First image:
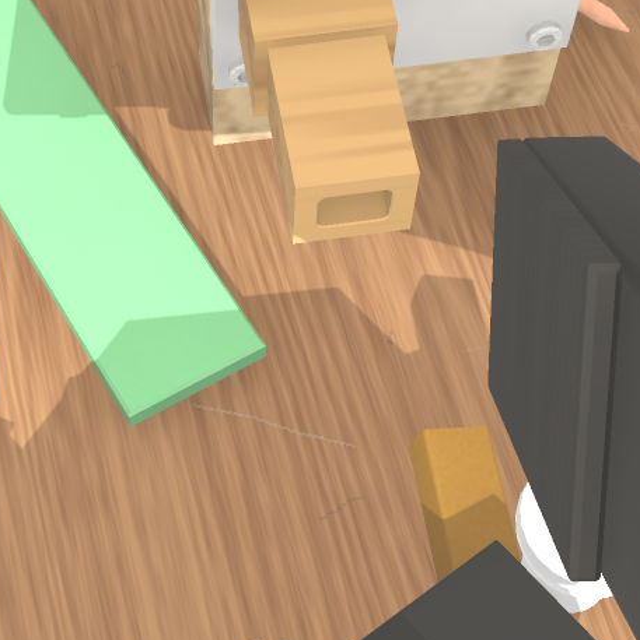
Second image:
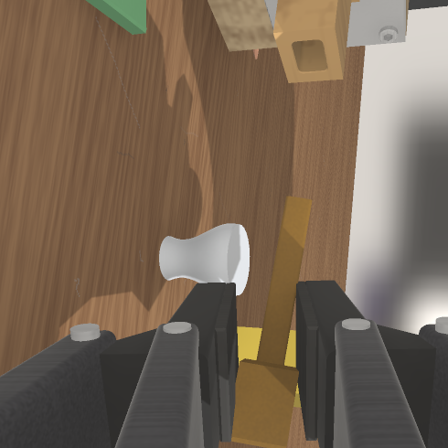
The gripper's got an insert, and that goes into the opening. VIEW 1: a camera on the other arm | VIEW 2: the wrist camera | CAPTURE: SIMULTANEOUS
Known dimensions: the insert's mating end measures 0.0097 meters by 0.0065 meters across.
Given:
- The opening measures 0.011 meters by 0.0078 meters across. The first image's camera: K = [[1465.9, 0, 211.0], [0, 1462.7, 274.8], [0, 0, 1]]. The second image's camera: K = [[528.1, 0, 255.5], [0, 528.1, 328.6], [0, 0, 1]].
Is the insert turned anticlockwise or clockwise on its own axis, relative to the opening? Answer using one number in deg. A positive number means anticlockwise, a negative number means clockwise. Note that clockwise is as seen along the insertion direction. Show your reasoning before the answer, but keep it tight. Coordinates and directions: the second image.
Across its tip, its midline runs from (285, 204) to (310, 208)
Matched to the opening, that would run from (285, 205) to (310, 206)
So it's rolled about 14° clockwise
=> -14

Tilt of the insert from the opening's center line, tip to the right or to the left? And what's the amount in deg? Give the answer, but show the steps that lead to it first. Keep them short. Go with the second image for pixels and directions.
Tip at (298, 206)
50 mm back along its center line: (263, 402)
If it were straight, that would be at (274, 404)
The difference has a component of 11.3 px to the left
At about 4.29 px/mm, that's 11.3 / 4.29 = 2.6 mm
Its back end leans asin(2.6 / 50) = 3° that way, so its tip points to the right
=> Right, 3°

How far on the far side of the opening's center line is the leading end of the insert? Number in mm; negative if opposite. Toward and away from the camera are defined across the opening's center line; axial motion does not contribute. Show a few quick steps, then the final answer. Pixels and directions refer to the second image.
The second image: tip at (298, 206), opening at (309, 57)
The first image: tip at (448, 437), opening at (354, 209)
Let g be the gap along the axis, d the offset away from the second image's camera, and s the offset to the right in the second image
s ≈ 1.5 mm
In the second image it looks 33.3 mm out along the axis: 0.77 g + 0.63 d = 33.3
In the first image it looks 5.6 mm across the axis (right is positive): 0.91 d + 0.42 s = 5.6
Solving: g = 38.8 mm, d = 5.5 mm
=> +5.5

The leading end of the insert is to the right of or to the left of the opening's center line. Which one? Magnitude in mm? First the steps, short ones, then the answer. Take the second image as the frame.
Tip at (298, 206), opening at (309, 57)
Gap along the axis ≈ 38.6 mm
Pushed straight in, it lands at (313, 72)
Its miss has a component of 5.9 px to the right
Scale that way ≈ 3.82 px/mm
Offset = 5.9 / 3.82 = 1.5 mm
=> Right, 1.5 mm

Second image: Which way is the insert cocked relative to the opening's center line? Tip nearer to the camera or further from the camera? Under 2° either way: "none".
none
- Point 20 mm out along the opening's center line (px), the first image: (380, 324)
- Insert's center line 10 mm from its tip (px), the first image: (464, 506)
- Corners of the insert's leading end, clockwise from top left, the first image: (423, 429), (489, 426), (471, 444), (407, 447)
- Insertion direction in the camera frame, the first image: [-0.13, -0.85, 0.51]
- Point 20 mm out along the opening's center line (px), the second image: (301, 126)
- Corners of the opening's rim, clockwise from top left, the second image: (290, 42), (321, 39), (327, 70), (298, 73)
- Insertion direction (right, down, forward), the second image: [0.13, -0.97, 0.20]
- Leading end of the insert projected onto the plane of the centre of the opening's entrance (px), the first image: (392, 204)
